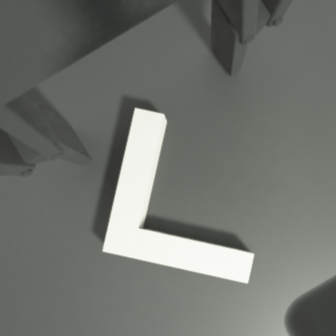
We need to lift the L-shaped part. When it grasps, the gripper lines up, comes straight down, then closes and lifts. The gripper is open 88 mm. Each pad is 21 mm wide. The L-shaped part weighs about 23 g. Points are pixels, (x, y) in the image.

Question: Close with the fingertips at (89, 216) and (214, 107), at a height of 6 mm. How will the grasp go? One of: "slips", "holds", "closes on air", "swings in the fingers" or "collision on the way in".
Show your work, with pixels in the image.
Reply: Way in: clear.
The fingers overlap it by 6 mm from their tips.
Width at the pads: 54 mm
Once gripped, the pads press on it head-on.
Weight: about 23 g
Center of mass: (161, 215), 26 mm horizontally from the middle of where it's gripped
The pads can hold that.
Answer: holds
